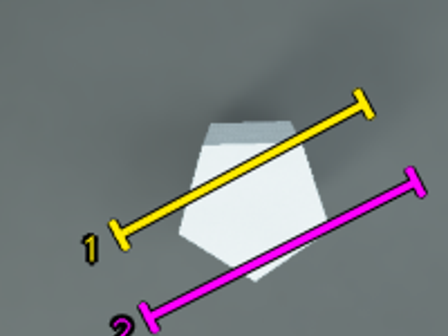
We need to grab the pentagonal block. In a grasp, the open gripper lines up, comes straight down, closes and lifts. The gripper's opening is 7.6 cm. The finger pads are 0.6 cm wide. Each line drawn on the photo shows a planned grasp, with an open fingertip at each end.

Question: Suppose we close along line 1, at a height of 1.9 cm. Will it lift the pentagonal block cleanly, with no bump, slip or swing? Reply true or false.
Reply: true
